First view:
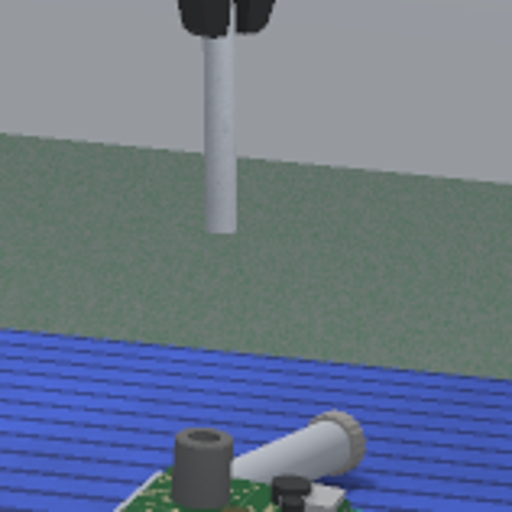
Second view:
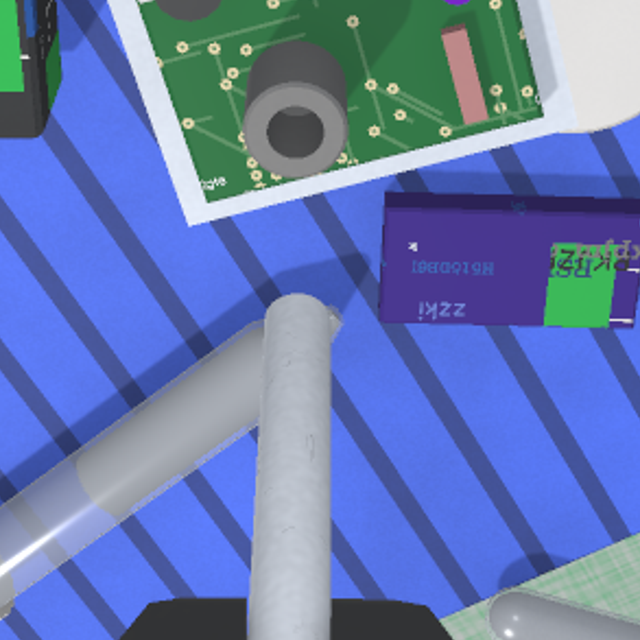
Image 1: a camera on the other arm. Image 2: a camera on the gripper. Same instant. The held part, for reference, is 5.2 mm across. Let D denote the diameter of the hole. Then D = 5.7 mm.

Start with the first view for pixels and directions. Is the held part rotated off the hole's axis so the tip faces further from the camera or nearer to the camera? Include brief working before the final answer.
If it were straight, the held part would be seen about 76° from end-on
It's seen about 80° from end-on
Its rear end leans 80 - 76 = 4° further from the camera, so its tip points nearer to the camera
Answer: Nearer
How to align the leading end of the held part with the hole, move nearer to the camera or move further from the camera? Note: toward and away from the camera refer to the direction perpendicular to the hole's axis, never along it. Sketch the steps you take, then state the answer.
The first view: tip at (221, 230), hole at (204, 436)
The second view: tip at (297, 320), hole at (295, 132)
Let g be the gap along the axis, d the offset away from the first view's camera, and s the offset to the right in the first view
s ≈ 0.2 mm
In the first view it looks 35.1 mm out along the axis: 0.94 g + 0.34 d = 35.1
In the second view it looks 0.4 mm across the axis (right is positive): -0.82 d - 0.57 s = 0.4
Solving: g = 37.6 mm, d = -0.6 mm
Answer: Further
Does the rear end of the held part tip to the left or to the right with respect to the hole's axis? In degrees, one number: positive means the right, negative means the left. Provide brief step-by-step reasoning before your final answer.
Tip at (221, 230)
30 mm back along its center line: (219, 51)
If it were straight, that would be at (235, 53)
The difference has a component of 16.2 px to the left
At about 6.06 px/mm, that's 16.2 / 6.06 = 2.7 mm
Its rear end leans asin(2.7 / 30) = 5° that way, so its tip points to the right
Answer: -5
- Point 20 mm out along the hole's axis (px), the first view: (212, 328)
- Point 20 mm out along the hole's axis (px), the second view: (293, 224)
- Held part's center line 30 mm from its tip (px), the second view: (289, 603)
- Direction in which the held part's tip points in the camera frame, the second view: [0.00, -0.56, 0.83]
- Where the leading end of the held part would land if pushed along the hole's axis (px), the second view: (300, 127)
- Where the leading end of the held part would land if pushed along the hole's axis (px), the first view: (205, 438)
